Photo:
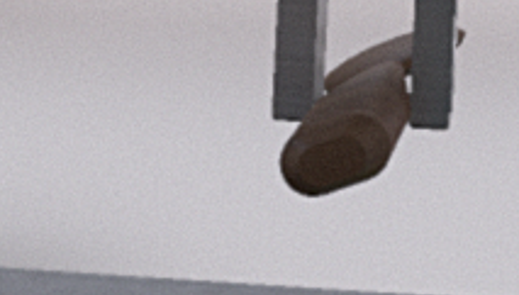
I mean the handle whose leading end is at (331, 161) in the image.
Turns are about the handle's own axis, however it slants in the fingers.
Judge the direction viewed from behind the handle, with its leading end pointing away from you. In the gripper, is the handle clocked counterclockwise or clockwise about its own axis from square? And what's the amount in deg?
23° clockwise
